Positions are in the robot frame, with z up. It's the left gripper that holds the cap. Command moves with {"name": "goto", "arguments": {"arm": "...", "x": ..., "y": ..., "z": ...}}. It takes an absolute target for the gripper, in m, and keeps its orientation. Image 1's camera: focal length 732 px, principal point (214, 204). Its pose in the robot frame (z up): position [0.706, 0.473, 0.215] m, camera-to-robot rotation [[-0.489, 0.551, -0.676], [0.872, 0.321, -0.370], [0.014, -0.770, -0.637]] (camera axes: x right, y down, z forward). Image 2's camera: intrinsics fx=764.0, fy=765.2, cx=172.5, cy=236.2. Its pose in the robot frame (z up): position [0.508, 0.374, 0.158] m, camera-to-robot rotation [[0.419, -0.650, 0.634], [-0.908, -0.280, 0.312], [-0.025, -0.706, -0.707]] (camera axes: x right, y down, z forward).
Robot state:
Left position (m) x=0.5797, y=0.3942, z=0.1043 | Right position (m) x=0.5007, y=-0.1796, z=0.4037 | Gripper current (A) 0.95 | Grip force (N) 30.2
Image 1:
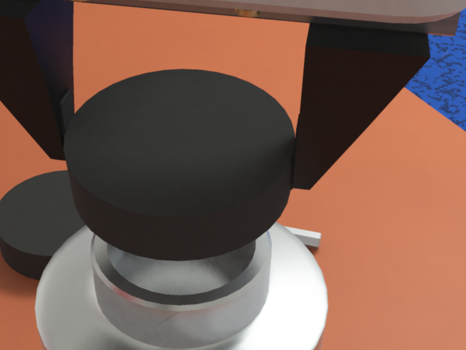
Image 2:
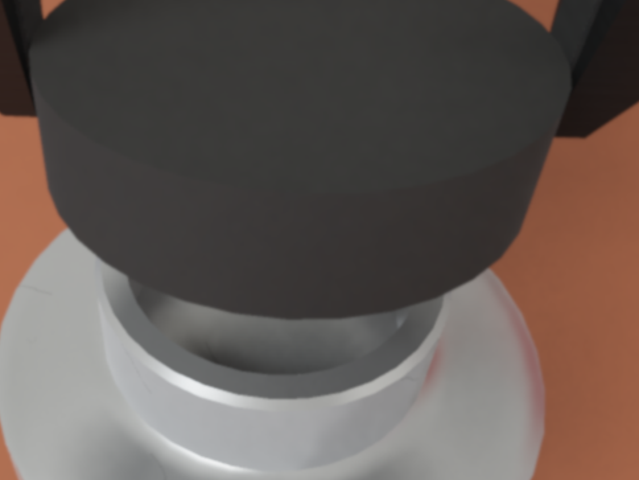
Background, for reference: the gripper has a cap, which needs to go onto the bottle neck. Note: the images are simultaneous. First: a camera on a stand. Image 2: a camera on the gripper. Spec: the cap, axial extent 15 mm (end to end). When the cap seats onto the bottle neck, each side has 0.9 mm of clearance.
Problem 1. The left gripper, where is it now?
x=0.5797, y=0.3942, z=0.1043

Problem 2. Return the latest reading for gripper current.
0.95 A
